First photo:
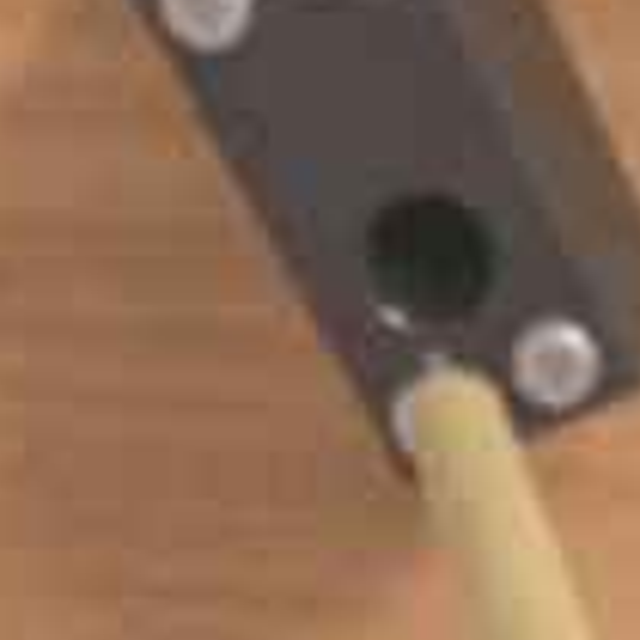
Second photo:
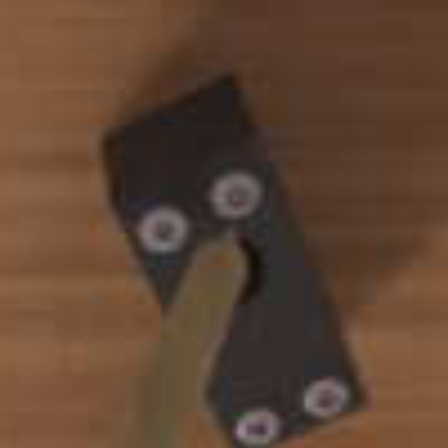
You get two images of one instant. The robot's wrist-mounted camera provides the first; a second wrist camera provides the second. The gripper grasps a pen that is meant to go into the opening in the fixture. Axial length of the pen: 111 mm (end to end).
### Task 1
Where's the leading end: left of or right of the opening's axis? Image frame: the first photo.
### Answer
right
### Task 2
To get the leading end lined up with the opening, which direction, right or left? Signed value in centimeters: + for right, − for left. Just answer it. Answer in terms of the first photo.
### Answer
-0.3
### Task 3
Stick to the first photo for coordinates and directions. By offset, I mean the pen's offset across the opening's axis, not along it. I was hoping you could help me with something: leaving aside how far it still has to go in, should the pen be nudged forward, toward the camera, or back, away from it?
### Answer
forward
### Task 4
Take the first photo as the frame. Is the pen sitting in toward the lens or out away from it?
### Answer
out
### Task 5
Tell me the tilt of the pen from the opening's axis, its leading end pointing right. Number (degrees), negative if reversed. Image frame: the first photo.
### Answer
-14.9
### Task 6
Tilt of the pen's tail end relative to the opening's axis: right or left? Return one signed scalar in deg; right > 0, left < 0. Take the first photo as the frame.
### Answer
14.9
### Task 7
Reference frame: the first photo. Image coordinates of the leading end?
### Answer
(432, 361)
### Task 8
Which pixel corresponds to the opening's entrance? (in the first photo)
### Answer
(428, 263)
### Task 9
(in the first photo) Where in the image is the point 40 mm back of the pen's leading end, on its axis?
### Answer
(522, 612)
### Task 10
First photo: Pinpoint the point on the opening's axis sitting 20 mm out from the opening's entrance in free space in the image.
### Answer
(392, 374)
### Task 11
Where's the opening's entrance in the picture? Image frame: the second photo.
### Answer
(229, 273)
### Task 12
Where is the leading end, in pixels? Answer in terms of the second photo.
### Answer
(232, 233)
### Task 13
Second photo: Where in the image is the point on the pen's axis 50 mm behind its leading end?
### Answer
(161, 413)
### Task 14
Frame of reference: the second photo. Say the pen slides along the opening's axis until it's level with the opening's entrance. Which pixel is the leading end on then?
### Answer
(230, 227)
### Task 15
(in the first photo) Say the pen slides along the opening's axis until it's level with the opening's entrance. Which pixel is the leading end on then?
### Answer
(436, 349)
